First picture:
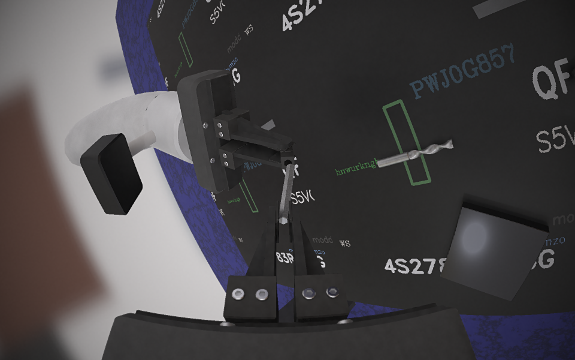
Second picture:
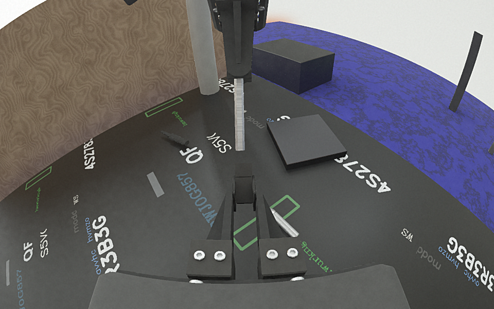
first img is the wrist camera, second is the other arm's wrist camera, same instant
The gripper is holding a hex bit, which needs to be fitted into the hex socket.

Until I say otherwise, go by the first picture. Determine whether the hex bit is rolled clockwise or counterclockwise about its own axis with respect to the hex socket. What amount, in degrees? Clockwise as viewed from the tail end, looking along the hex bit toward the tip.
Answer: Hard to tell from this view: probably between 18° clockwise and 11° counterclockwise. A closer look or another angle would help.
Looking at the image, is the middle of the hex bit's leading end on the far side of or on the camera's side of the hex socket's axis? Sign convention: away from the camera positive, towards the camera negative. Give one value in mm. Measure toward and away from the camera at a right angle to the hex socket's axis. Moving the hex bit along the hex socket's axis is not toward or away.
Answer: -1.5
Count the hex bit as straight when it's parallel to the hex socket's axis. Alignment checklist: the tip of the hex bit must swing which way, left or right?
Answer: left
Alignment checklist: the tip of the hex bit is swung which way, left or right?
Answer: right
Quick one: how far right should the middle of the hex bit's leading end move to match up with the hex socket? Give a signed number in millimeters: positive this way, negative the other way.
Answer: -1.5
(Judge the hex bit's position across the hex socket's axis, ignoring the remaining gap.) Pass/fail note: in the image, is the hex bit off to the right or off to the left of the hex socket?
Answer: Off to the right
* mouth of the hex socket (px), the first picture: (287, 163)
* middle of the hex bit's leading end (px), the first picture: (290, 166)
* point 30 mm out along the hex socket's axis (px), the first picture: (291, 188)
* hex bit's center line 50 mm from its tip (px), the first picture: (283, 219)
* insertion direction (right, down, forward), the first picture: [-0.08, -0.57, 0.82]
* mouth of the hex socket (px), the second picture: (243, 163)
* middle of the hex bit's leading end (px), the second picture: (240, 150)
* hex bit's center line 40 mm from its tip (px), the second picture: (238, 85)
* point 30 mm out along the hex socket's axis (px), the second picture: (241, 114)
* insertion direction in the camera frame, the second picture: [0.03, 1.00, -0.06]
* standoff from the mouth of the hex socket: 7.8 mm
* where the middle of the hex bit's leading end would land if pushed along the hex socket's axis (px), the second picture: (240, 163)
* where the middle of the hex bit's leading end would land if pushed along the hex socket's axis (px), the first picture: (289, 160)
